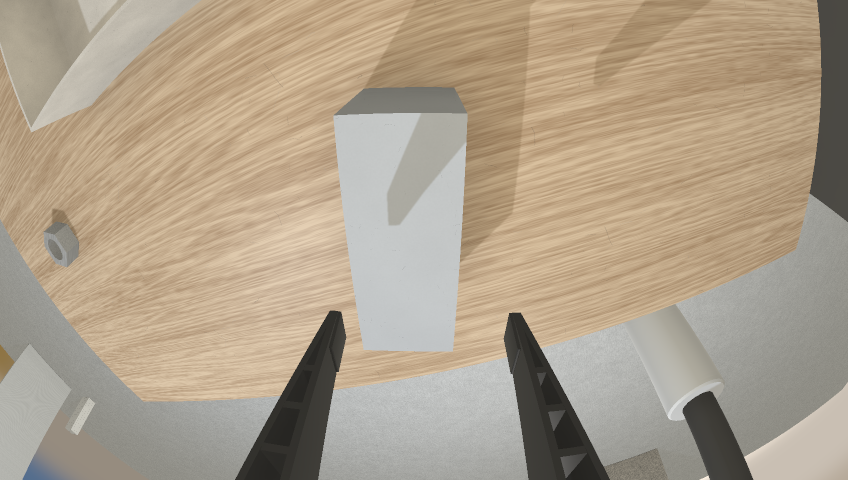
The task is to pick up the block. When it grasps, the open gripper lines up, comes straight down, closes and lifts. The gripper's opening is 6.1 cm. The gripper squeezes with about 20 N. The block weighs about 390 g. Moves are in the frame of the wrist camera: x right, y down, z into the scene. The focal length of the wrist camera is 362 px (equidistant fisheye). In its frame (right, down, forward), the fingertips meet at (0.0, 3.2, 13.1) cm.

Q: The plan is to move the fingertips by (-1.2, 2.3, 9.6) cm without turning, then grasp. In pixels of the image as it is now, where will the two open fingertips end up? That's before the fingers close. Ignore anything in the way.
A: (359, 325) and (454, 327)

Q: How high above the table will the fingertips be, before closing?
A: 3.8 cm

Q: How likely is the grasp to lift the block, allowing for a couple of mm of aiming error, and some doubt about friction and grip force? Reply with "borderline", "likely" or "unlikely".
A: unlikely
